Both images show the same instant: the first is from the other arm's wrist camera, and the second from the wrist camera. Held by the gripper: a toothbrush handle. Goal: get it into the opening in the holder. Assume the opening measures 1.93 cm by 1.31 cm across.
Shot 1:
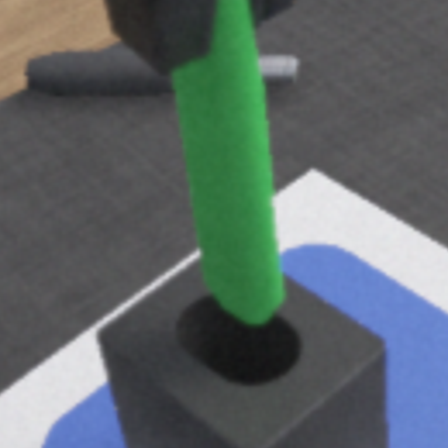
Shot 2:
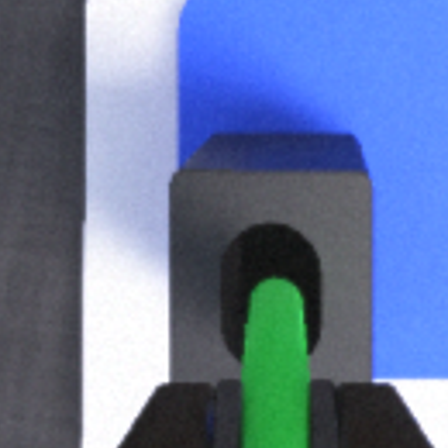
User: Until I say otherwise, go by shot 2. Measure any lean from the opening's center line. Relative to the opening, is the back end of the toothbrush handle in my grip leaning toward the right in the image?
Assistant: Yes
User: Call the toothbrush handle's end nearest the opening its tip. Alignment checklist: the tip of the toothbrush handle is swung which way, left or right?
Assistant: left
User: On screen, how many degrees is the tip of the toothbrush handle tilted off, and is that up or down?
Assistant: 3°, down
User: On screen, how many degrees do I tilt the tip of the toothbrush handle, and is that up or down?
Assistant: 3°, up
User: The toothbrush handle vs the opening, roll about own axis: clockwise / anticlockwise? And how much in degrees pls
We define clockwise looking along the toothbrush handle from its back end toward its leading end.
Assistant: 0°
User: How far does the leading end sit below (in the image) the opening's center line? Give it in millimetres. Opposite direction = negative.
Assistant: 2
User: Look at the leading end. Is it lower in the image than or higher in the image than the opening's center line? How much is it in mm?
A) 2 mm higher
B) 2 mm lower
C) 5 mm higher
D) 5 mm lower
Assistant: B
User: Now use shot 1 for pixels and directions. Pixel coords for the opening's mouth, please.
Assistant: x=237, y=337
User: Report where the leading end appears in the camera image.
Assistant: x=246, y=308
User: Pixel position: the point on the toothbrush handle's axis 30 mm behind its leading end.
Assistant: x=222, y=120
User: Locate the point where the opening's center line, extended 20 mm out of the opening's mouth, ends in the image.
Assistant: x=222, y=229
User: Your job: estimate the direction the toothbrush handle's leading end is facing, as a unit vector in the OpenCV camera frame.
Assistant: [0.02, 0.72, 0.70]
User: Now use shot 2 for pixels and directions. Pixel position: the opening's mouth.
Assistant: x=270, y=298
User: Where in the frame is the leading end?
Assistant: x=275, y=323
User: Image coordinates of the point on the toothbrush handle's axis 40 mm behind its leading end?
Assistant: x=275, y=432
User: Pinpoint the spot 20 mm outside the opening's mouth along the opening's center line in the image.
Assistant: x=262, y=345
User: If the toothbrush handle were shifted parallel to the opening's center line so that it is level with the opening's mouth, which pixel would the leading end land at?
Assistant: x=277, y=310
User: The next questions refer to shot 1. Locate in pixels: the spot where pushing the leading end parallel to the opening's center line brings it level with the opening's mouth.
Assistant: x=250, y=339
